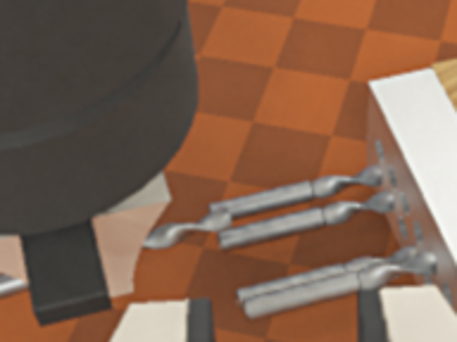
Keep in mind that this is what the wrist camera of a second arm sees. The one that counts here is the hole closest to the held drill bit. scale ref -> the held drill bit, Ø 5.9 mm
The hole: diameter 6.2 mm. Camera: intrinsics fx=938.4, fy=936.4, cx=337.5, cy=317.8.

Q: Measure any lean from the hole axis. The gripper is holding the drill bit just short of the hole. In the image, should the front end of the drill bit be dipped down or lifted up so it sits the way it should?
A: down
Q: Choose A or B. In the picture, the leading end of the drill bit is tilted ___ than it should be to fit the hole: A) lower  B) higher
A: B
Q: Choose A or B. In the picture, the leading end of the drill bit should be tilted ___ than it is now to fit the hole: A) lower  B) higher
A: A
